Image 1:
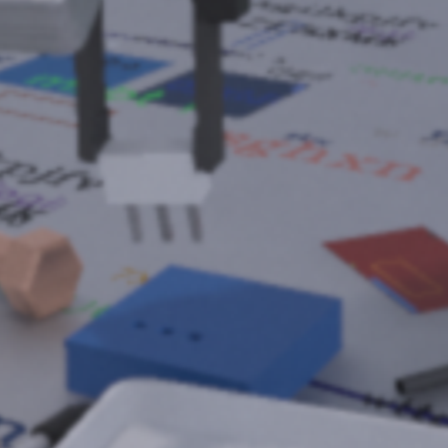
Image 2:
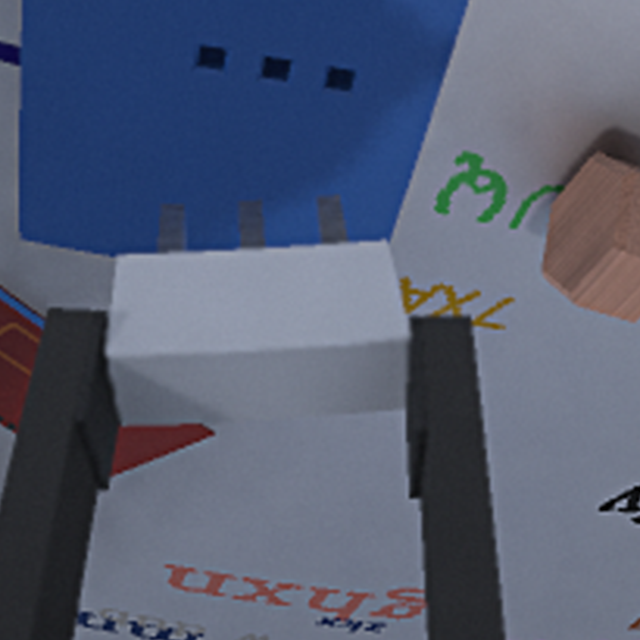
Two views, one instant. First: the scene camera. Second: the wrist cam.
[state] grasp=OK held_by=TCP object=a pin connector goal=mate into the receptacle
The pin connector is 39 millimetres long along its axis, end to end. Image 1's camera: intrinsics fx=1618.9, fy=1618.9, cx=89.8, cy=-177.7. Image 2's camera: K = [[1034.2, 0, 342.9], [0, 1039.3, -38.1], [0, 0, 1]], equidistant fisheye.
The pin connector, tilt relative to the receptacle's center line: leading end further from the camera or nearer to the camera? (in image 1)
further

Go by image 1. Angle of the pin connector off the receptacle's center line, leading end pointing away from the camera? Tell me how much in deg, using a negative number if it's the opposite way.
+7.4

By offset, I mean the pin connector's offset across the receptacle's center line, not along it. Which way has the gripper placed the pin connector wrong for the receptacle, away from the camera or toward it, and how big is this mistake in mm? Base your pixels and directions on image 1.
Toward the camera, 1.2 mm.

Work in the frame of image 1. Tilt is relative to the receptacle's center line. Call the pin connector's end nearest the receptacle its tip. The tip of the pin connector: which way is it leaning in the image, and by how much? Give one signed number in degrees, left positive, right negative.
-8.9°

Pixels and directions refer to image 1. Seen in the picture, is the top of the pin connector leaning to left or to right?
left

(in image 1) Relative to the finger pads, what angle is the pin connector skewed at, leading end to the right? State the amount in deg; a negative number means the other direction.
+6.1

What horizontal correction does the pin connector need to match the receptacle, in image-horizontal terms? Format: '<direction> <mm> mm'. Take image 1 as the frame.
left 1.8 mm

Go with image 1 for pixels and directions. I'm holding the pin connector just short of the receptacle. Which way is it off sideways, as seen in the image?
Right.

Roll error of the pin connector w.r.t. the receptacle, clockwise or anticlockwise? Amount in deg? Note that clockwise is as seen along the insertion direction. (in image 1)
anticlockwise, 11.5°

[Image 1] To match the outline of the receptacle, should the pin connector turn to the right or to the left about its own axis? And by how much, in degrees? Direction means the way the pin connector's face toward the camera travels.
left, 11.5°
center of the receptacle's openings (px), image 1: (166, 329)
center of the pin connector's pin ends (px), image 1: (168, 239)
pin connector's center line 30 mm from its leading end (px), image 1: (153, 168)
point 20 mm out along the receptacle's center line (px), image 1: (165, 279)
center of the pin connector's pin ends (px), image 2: (250, 209)
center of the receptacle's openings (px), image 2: (276, 71)
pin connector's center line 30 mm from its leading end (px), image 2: (258, 339)
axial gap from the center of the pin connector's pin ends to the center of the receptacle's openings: 36.2 mm
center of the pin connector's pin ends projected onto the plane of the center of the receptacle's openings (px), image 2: (264, 68)
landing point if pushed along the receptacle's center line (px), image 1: (171, 331)
